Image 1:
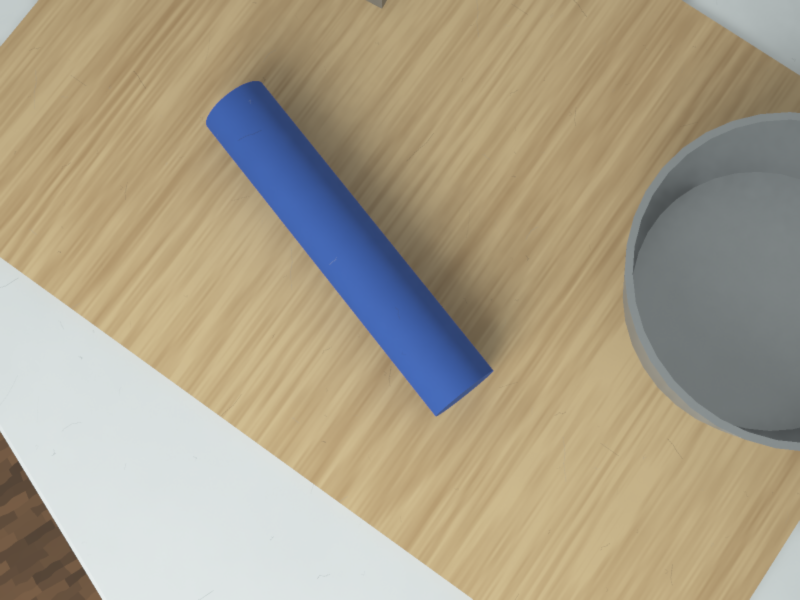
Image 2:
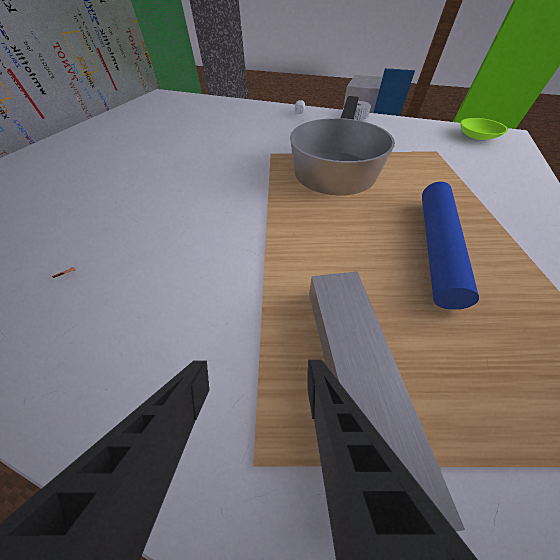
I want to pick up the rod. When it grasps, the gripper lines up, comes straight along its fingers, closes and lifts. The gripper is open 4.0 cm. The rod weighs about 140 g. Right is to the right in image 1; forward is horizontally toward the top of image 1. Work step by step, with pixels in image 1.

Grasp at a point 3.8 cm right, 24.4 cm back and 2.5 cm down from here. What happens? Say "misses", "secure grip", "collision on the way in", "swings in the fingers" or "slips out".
Open fingertips: (331, 217) and (386, 141)
Their height above the table: 7.7 cm
Way in: clear.
Between the pads: nothing. They close 5.0 cm to the side of it.
Answer: misses
